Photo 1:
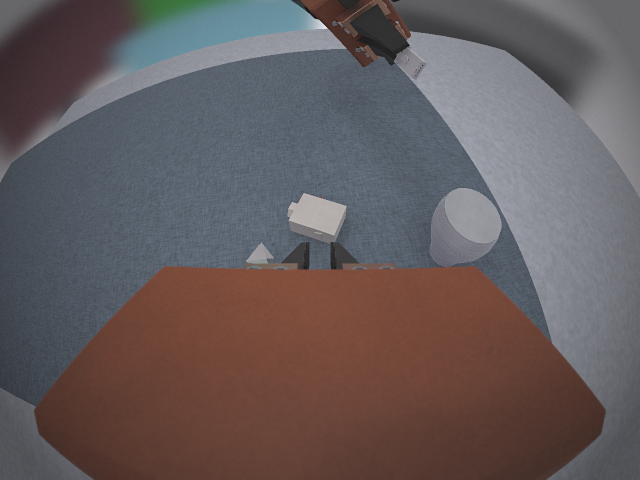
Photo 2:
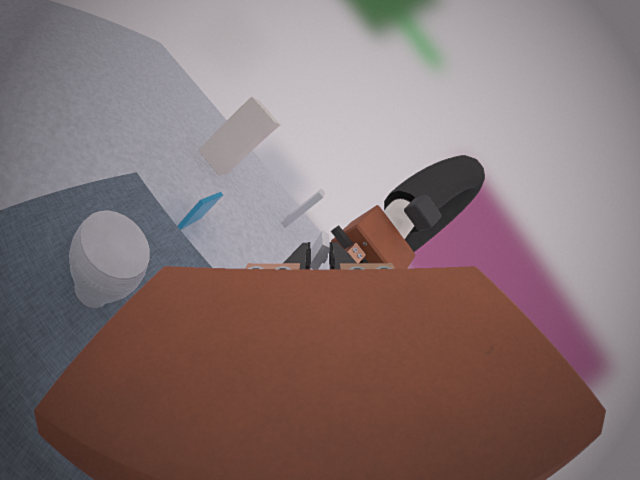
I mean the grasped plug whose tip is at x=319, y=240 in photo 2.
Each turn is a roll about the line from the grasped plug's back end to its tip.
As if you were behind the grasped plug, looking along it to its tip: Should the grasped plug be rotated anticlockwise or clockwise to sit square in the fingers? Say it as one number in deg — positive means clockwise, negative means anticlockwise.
-30
